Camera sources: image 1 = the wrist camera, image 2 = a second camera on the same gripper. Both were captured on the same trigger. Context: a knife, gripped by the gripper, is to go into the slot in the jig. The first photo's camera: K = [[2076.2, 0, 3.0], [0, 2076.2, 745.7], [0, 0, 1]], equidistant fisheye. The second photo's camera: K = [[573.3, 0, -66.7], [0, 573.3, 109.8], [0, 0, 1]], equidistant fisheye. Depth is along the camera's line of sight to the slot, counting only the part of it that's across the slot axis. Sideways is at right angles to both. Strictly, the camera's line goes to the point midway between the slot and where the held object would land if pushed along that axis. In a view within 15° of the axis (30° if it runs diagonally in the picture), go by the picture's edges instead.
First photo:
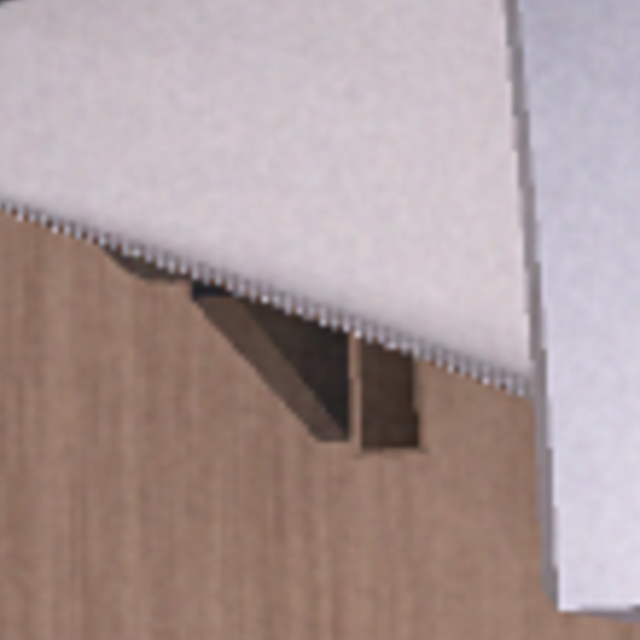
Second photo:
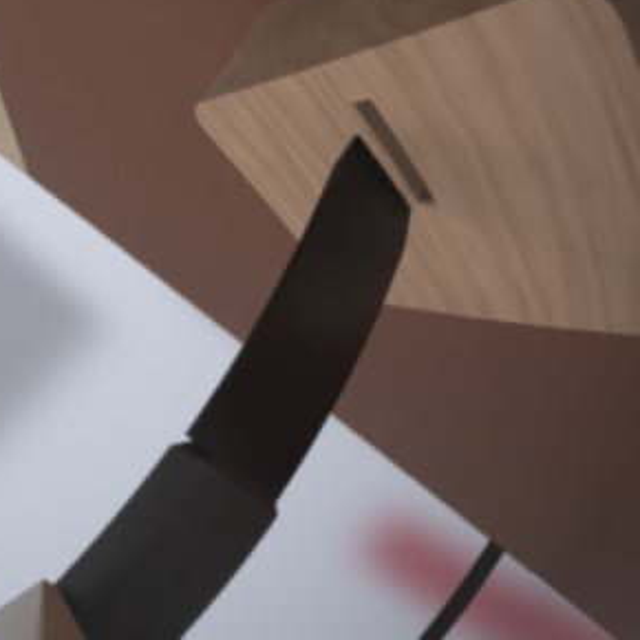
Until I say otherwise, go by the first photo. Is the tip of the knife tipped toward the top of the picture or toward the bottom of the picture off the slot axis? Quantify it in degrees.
up, 2 degrees
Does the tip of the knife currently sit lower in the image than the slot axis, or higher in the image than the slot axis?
lower
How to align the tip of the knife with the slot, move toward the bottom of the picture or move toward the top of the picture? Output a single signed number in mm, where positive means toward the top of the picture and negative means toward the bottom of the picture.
+2.0
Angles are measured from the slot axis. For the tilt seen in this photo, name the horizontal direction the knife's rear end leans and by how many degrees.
Right, 7°
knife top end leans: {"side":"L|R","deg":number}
{"side":"R","deg":7}
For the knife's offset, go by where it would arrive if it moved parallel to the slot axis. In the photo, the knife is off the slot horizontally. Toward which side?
The left side
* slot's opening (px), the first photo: (381, 283)
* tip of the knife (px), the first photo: (339, 304)
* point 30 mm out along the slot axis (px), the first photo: (280, 171)
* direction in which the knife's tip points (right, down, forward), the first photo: [0.28, 0.00, 0.96]
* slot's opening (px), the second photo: (395, 156)
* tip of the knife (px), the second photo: (384, 173)
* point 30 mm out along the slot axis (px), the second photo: (320, 295)
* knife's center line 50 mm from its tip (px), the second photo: (265, 424)
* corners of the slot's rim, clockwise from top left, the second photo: (351, 105), (369, 101), (434, 203), (416, 204)
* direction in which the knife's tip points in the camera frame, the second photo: [0.65, -0.71, 0.29]
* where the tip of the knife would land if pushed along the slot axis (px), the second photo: (388, 164)
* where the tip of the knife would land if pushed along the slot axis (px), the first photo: (345, 310)
